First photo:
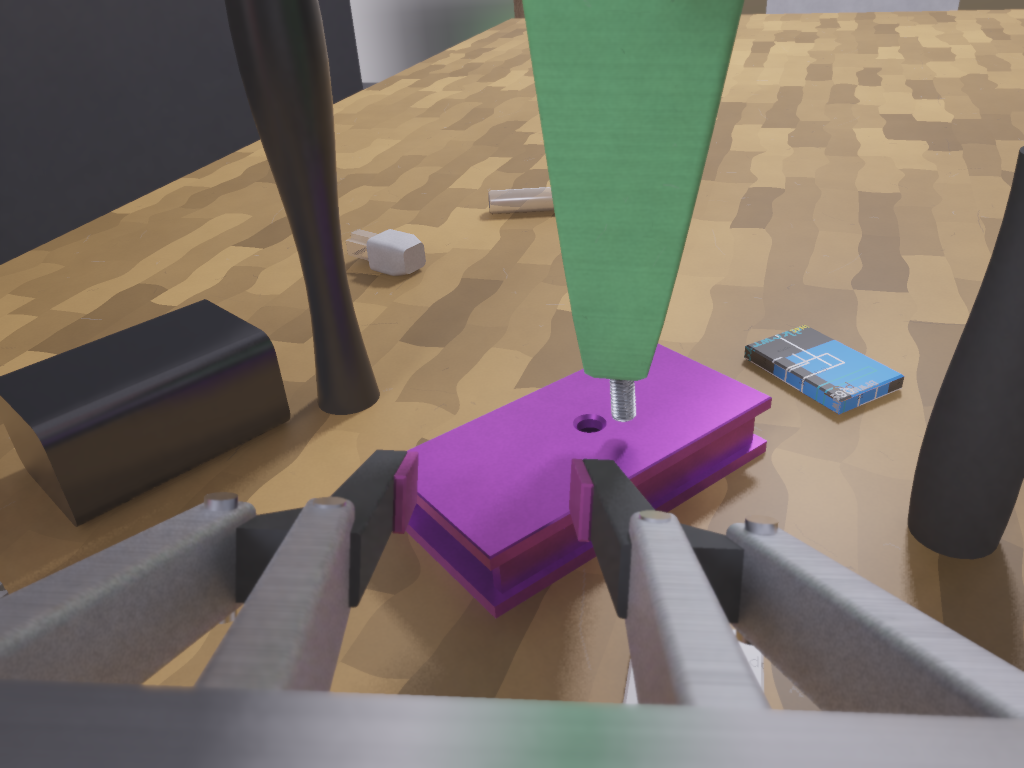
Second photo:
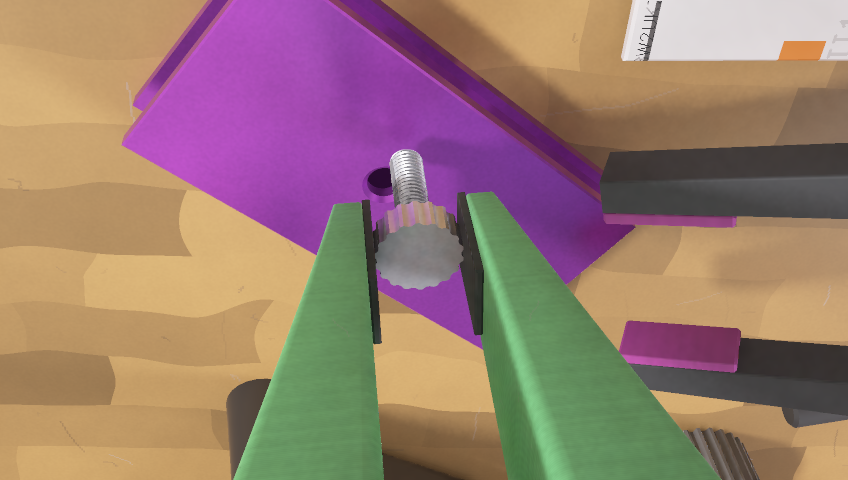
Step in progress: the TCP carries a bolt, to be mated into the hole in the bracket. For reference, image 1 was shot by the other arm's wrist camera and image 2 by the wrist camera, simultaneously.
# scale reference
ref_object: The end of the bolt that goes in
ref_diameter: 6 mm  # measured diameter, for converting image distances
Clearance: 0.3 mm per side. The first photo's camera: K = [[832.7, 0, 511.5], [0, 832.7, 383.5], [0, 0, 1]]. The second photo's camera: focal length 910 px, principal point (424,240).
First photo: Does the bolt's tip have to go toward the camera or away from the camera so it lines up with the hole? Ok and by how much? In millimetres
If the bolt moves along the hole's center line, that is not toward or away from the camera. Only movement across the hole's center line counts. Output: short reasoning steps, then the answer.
The first photo: tip at (623,415), hole at (589,423)
The second photo: tip at (405,161), hole at (384,185)
Let g be the gap along the axis, d the offset away from the first photo's camera, and s the offset to the right in the first photo
s ≈ 8.4 mm
In the first photo it looks 1.7 mm out along the axis: 0.83 g + 0.56 d - 0.01 s = 1.7
In the second photo it looks 4.2 mm across the axis (right is positive): -1.0 d - 0.04 s = 4.2
Solving: g = 5.2 mm, d = -4.5 mm
Final answer: away, 4.5 mm
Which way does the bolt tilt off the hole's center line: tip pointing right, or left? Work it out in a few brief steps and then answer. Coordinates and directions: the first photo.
Tip at (623,415)
10 mm back along its center line: (622,380)
If it were straight, that would be at (623,380)
The difference has a component of 1.8 px left
At about 4.25 px/mm, that's 1.8 / 4.25 = 0.4 mm
Its back end leans asin(0.4 / 10) = 2° that way, so its tip points right
Final answer: right
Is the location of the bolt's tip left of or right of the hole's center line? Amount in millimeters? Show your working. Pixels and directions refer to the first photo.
Tip at (623,415), hole at (589,423)
Gap along the axis ≈ 5.2 mm
Pushed straight in, it lands at (623,433)
Its miss has a component of 33.7 px right
Scale that way ≈ 4.03 px/mm
Offset = 33.7 / 4.03 = 8.4 mm
Final answer: right, 8.4 mm
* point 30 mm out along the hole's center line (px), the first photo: (587,316)
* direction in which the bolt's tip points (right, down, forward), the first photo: [0.11, 0.85, 0.51]
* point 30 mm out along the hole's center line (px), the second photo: (396,292)
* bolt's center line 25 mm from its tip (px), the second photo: (419,255)
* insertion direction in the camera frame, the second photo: [-0.10, -0.63, 0.77]
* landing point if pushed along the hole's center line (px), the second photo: (403,145)
